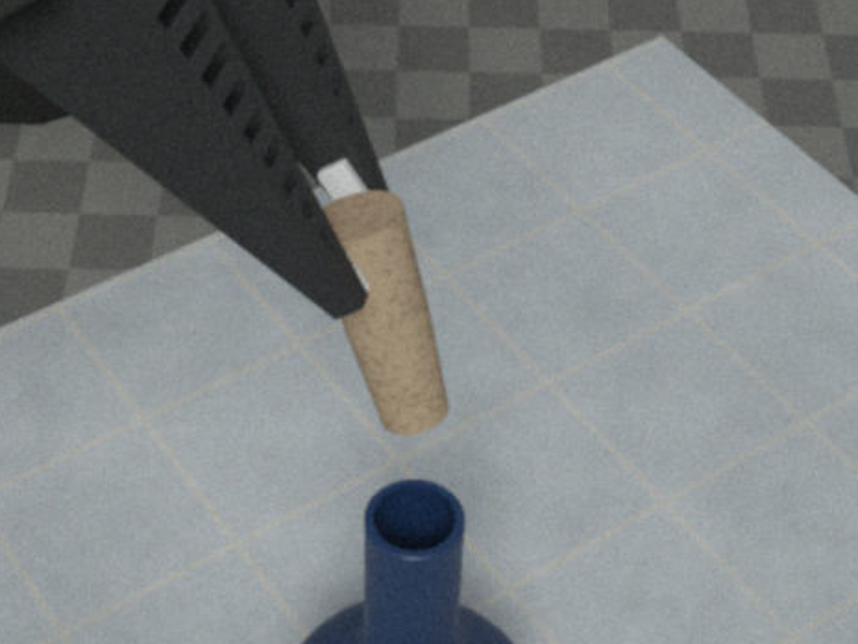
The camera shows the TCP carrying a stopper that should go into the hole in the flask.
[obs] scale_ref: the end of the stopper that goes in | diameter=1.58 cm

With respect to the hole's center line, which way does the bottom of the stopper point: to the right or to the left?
right
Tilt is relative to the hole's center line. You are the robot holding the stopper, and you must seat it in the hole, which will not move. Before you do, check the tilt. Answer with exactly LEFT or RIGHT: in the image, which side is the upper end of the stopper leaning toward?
LEFT
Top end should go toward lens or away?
toward
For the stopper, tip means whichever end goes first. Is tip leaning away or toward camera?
toward
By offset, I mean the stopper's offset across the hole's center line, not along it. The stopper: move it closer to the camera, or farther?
Farther
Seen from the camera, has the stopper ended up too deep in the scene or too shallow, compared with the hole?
Too shallow
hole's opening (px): [414, 517]
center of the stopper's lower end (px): [415, 413]
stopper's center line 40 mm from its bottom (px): [361, 234]
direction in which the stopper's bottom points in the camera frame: [0.25, 0.78, 0.58]
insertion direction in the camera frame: [0.00, 0.64, 0.77]
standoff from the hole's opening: 33.6 mm
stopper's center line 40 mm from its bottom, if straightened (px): [419, 261]
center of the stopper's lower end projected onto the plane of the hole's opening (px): [411, 520]
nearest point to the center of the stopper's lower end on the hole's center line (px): [418, 410]
